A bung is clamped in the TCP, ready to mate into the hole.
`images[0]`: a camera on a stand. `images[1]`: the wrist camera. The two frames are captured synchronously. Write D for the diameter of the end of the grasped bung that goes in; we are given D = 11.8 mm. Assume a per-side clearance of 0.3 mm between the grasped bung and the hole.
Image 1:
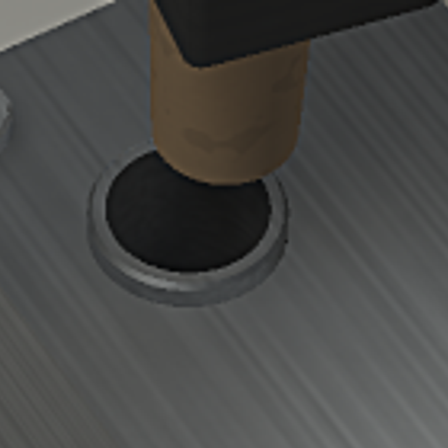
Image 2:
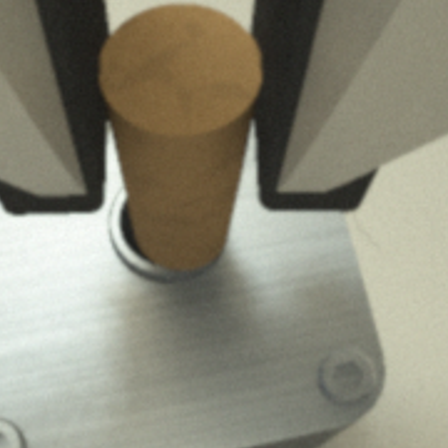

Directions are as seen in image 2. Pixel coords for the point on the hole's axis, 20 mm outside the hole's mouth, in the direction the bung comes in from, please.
(164, 140)

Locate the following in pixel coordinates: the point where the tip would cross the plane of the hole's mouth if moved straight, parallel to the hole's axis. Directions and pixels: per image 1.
(222, 180)

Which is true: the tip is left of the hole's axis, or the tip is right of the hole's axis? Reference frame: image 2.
Right

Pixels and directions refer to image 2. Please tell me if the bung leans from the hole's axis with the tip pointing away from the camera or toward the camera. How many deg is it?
0 degrees

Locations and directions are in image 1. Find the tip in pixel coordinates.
(225, 127)

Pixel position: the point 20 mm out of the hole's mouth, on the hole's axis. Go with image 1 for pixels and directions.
(195, 21)

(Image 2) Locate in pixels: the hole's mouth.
(168, 219)

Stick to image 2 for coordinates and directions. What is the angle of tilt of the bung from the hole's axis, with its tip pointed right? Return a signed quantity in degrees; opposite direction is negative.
0

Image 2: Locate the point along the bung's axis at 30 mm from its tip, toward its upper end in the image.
(180, 80)

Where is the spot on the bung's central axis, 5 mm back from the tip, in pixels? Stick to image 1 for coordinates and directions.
(227, 81)

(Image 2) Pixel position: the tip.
(182, 225)

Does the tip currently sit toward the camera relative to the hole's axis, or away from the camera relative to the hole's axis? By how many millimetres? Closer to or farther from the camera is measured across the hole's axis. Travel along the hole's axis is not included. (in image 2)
Toward, 3 mm

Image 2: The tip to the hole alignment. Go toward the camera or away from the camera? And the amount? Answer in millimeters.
Away, 3 mm

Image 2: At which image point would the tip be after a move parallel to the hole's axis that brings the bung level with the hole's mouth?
(182, 244)

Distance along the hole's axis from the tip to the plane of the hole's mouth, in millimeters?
6 mm

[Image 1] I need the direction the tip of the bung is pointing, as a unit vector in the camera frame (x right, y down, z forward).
[0.02, 0.53, 0.85]

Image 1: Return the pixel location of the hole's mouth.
(188, 208)
